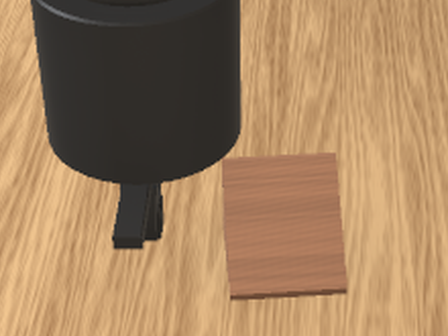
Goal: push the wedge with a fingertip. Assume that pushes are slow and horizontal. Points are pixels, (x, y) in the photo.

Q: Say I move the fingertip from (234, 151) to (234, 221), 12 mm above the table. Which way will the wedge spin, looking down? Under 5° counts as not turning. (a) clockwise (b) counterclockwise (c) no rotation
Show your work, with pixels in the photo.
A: In the photo, it goes mostly down.
The center of mass is at (282, 226).
The push's line passes left of the center of mass.
Pushing down, left of the center of mass, turns it counterclockwise.
Answer: b
